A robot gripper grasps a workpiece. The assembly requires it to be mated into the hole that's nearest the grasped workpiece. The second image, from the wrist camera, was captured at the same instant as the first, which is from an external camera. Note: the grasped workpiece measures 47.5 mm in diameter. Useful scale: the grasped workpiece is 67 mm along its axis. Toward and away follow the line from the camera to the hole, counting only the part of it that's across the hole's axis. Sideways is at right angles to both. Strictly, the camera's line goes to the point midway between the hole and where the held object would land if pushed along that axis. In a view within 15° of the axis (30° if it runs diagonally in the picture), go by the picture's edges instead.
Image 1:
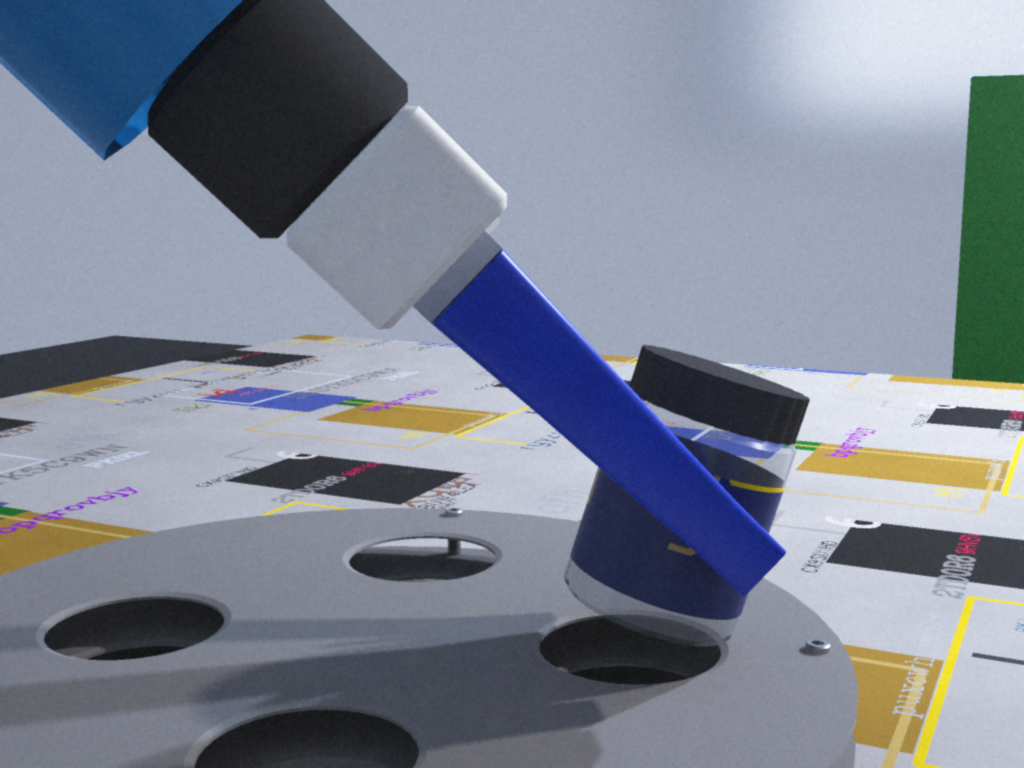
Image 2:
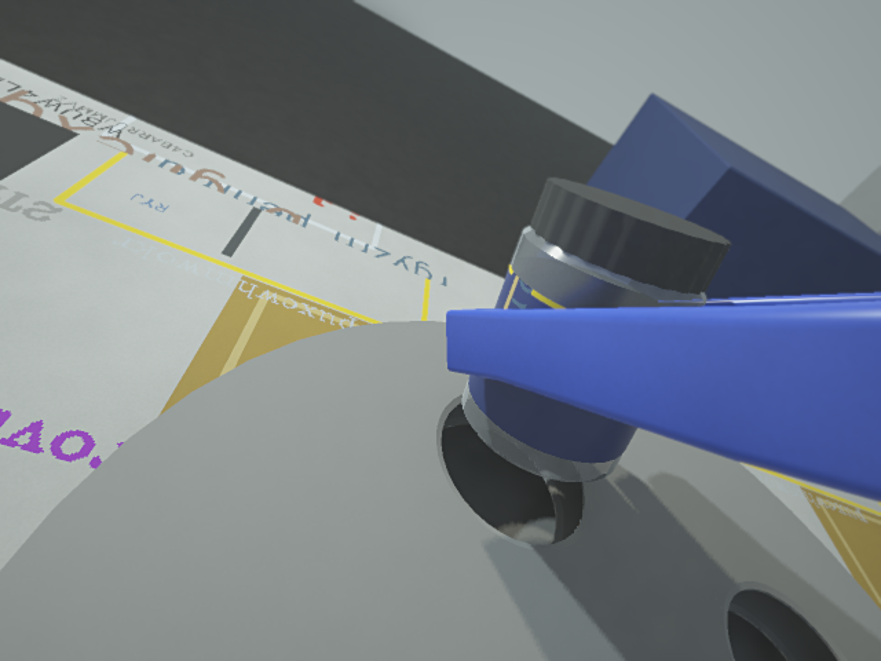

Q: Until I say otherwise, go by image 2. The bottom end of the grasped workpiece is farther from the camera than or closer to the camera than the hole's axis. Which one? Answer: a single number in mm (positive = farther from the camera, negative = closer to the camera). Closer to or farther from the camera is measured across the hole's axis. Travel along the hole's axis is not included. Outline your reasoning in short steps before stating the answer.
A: Image 2: leading end at (537, 428), hole at (516, 461)
Image 1: leading end at (646, 609), hole at (629, 644)
Let g be the gap along the axis, d the offset away from image 2's camera, and s the offset to the right in image 2
s ≈ -2.3 mm
In image 2 it looks 11.0 mm out along the axis: 0.74 g + 0.67 d + 0.01 s = 11.0
In image 1 it looks 9.2 mm out along the axis: 0.93 g - 0.32 d - 0.2 s = 9.2
Solving: g = 10.9 mm, d = 4.4 mm
=> 4.4

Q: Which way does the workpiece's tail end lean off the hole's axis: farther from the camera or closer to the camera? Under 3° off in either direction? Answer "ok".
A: Farther

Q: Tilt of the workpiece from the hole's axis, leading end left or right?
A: Right
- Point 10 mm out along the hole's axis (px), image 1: (630, 608)
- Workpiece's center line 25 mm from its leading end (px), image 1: (675, 522)
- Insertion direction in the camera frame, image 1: [0.00, 0.98, 0.17]
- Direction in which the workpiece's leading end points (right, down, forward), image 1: [-0.29, 0.95, 0.14]
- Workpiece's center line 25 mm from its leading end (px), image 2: (569, 355)
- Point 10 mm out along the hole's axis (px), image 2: (534, 442)
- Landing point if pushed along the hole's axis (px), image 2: (517, 448)
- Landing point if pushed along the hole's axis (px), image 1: (645, 648)

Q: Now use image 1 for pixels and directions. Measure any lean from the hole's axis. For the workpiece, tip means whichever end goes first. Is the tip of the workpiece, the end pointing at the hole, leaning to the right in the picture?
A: No

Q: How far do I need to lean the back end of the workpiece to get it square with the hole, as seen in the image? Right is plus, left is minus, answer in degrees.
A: -17°

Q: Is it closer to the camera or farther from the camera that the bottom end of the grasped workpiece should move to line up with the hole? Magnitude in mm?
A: 2.4 mm farther

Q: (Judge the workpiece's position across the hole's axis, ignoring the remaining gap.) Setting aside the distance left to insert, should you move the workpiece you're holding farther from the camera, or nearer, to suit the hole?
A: Farther
